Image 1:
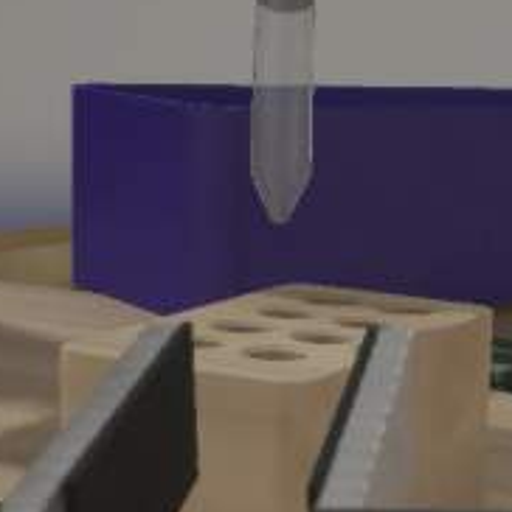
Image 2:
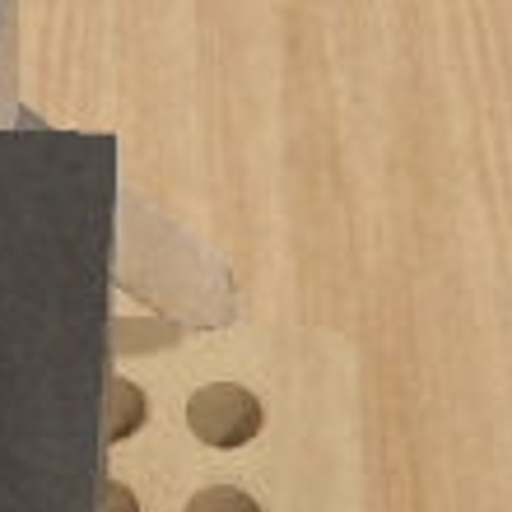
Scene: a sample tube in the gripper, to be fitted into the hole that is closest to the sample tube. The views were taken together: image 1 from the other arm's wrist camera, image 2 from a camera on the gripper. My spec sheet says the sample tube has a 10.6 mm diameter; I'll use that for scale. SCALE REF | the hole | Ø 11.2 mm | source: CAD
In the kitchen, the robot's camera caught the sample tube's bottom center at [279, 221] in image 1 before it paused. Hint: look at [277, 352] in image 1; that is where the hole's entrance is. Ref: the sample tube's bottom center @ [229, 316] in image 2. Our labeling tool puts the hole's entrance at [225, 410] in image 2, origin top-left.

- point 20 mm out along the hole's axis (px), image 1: [280, 240]
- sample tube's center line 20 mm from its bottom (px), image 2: [161, 266]
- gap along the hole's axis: 23.2 mm
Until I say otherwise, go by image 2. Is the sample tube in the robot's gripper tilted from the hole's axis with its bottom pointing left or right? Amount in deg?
27° right
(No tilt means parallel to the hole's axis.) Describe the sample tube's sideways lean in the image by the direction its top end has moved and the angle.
Left, 27°
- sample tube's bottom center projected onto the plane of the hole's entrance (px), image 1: [276, 351]
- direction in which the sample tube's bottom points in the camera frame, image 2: [0.47, 0.49, 0.74]
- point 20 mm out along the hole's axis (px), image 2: [232, 327]
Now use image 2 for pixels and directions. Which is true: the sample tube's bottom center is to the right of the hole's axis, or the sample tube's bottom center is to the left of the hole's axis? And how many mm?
0.5 mm left
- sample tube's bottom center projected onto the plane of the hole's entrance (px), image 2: [221, 413]
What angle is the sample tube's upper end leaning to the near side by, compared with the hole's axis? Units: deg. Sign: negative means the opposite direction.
+19
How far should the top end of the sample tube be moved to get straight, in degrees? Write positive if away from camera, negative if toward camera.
+19°
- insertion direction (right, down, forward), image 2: [-0.02, 0.76, 0.65]
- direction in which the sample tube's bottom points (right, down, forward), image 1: [0.04, 0.93, -0.37]
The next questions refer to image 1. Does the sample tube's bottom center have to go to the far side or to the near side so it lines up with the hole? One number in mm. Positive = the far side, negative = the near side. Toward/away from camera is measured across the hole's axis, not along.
-0.8
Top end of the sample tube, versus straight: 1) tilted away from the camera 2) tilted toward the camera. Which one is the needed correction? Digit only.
2
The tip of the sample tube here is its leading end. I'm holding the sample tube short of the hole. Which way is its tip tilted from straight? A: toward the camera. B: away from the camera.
A
